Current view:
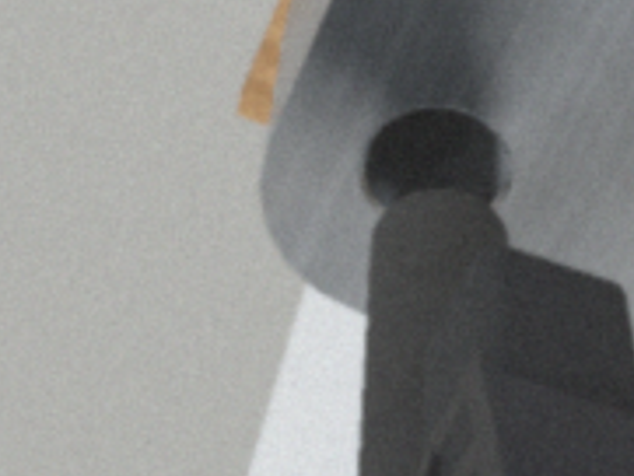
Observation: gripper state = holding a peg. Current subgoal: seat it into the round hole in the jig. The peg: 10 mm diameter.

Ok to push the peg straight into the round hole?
Yes. It's lined up and straight, so guide it straight in.

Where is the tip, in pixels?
(440,247)

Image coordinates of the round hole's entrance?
(435,171)

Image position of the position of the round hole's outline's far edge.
(436,230)

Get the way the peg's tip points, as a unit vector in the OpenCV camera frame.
[0.01, -0.41, 0.91]

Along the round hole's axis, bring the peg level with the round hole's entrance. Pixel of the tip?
(439,169)
